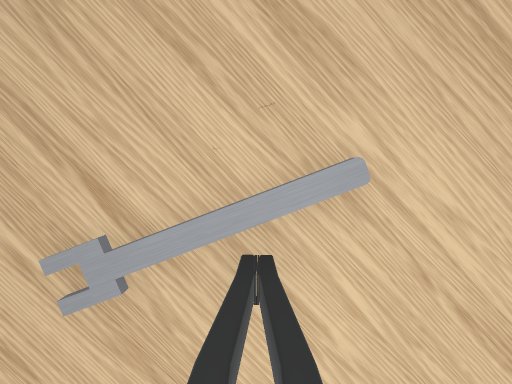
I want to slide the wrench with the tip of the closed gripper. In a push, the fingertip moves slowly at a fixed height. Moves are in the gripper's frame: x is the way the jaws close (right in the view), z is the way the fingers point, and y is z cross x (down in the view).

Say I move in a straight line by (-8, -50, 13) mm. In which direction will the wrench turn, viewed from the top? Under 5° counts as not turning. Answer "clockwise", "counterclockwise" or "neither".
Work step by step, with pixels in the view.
The push goes from (256, 269) to (243, 179).
In the view, it goes mostly up.
The center of mass is at (193, 233).
The push's line passes right of the center of mass.
Pushing up, right of the center of mass, turns it counterclockwise.
Answer: counterclockwise
